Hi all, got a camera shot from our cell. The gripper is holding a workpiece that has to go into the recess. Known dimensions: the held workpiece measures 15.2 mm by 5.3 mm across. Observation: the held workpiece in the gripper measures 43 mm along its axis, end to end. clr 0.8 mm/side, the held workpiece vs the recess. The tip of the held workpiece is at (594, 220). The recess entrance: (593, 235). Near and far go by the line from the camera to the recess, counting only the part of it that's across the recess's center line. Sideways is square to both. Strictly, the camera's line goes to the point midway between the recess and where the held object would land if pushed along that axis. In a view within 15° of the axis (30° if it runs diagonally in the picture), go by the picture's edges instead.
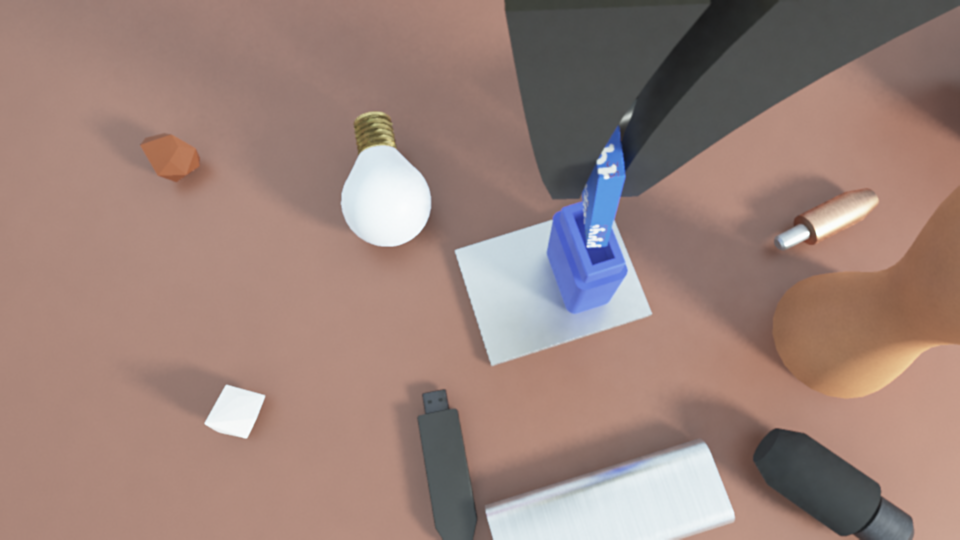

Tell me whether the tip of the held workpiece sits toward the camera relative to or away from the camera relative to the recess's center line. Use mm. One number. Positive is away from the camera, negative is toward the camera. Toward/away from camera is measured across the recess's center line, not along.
0.2
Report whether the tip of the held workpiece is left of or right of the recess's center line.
Left
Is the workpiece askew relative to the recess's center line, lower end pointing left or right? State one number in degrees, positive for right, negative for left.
4
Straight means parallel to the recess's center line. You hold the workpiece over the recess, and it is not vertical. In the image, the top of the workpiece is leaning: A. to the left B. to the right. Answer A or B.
A
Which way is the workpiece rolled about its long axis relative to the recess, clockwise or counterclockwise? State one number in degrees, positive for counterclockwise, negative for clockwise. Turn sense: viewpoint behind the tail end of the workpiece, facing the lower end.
-15
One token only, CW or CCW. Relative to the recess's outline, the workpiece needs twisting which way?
CCW
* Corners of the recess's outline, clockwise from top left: (571, 212), (594, 205), (615, 258), (592, 265)
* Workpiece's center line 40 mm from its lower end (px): (607, 150)
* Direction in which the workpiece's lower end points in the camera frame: [0.11, 0.30, 0.95]
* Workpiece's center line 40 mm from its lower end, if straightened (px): (618, 153)
